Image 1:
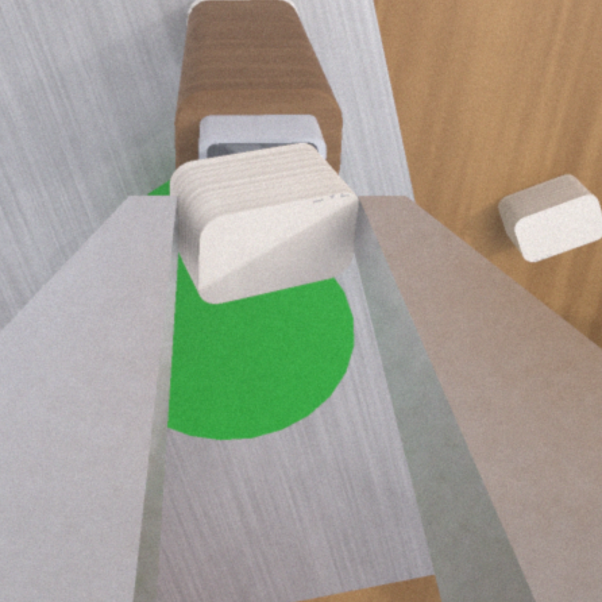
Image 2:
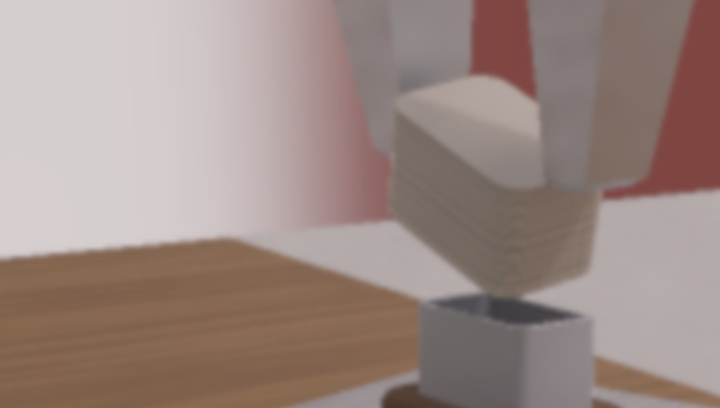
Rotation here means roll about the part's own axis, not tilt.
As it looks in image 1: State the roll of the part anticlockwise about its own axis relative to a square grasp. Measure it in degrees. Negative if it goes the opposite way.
-2
